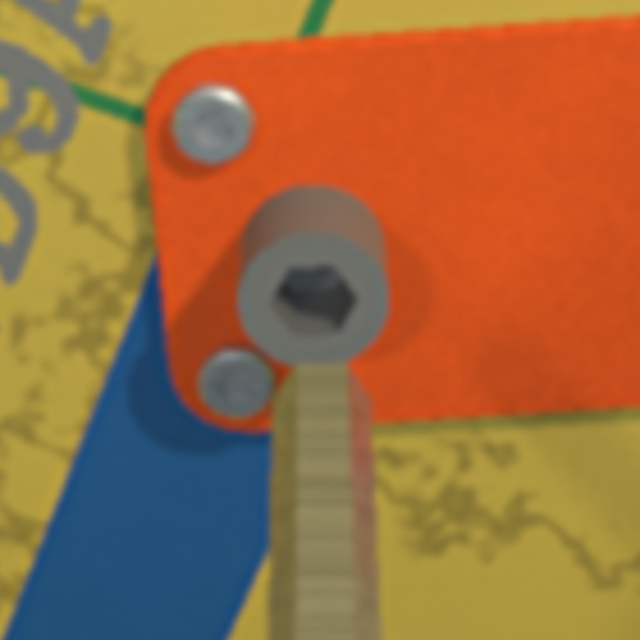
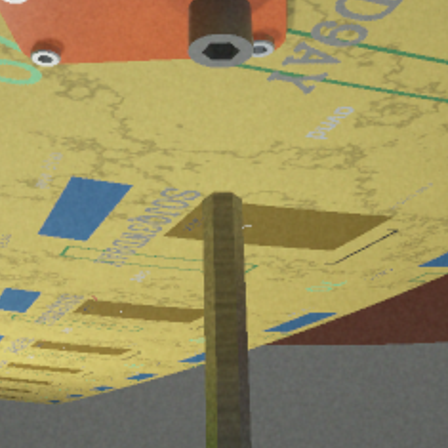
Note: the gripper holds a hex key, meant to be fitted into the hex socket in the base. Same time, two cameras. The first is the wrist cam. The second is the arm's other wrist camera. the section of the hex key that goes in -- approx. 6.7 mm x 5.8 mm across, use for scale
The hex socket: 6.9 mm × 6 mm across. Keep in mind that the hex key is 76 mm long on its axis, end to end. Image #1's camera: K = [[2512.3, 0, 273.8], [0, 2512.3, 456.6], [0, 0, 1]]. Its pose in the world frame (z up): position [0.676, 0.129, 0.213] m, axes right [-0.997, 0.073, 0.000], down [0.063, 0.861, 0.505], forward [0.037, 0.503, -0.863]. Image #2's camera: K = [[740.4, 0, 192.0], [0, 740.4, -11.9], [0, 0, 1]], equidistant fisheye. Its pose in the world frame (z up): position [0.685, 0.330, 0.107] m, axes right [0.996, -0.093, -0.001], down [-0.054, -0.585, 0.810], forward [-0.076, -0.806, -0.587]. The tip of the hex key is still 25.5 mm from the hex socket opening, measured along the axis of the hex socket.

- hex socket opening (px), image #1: (313, 301)
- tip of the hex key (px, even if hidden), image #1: (322, 396)
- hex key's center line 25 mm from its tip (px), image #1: (324, 619)
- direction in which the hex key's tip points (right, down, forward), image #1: [0.01, -0.55, 0.84]
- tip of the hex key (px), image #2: (222, 197)
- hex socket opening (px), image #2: (220, 51)
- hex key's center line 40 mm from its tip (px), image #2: (228, 434)
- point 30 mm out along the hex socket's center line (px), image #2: (224, 211)
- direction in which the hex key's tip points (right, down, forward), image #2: [-0.01, -0.78, 0.63]
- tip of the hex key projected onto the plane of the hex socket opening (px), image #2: (219, 67)
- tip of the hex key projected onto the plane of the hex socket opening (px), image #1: (316, 234)
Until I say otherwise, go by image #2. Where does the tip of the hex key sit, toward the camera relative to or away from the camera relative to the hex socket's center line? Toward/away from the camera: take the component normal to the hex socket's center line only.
away
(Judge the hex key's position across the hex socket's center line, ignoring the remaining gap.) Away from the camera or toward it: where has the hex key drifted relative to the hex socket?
Away from it
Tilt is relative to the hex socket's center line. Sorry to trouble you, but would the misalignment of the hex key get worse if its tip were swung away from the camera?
Yes
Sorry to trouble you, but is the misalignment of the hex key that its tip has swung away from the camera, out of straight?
Yes
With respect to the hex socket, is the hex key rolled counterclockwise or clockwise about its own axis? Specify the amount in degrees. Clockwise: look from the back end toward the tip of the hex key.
clockwise, 4°
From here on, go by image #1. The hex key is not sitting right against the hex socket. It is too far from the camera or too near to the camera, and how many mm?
Too near to the camera, by 5.7 mm.
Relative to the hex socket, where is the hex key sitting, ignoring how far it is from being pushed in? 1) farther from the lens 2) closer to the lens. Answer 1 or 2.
2
